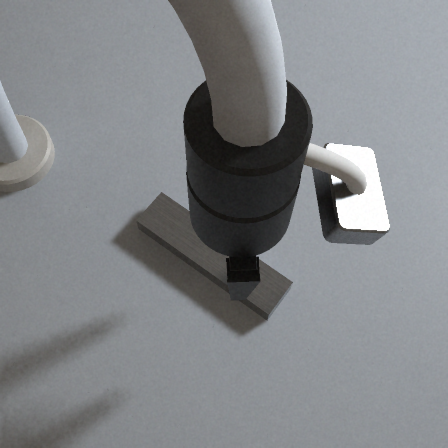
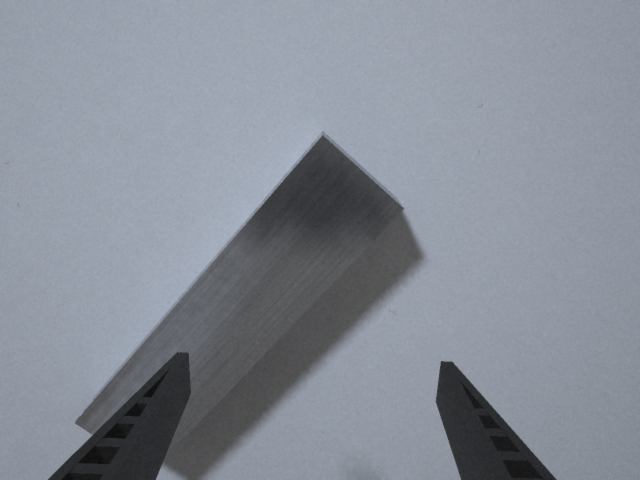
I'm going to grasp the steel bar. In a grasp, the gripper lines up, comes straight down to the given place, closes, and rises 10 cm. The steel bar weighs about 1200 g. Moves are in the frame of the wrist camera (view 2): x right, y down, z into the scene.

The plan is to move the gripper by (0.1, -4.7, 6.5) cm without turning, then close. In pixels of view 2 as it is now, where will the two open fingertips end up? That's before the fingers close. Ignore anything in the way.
(237, 212) and (400, 218)

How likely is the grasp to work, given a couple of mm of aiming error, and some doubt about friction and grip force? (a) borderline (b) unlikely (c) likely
b
